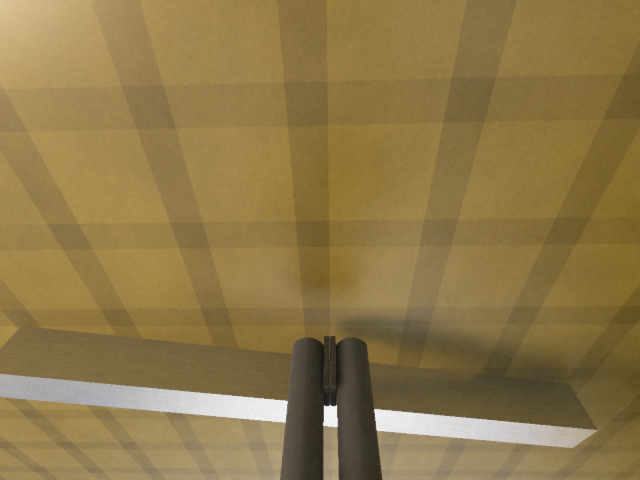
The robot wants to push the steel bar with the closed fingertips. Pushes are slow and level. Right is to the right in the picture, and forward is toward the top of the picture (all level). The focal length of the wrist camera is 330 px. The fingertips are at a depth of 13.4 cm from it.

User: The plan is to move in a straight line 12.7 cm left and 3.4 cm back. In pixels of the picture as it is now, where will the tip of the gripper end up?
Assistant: [58, 386]

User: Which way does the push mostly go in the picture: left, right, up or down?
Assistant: left

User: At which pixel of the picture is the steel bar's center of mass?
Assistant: [309, 389]

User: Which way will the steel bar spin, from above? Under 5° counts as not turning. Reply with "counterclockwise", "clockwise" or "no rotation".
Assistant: counterclockwise

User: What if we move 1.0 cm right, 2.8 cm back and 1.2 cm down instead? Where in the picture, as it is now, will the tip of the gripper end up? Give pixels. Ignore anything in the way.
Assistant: [349, 360]

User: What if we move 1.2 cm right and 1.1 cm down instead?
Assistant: [358, 325]

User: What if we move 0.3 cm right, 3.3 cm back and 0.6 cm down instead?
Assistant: [334, 378]

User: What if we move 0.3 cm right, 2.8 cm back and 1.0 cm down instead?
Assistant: [334, 363]

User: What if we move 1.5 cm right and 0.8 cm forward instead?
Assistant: [369, 334]

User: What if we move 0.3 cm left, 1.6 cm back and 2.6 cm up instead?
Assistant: [321, 431]
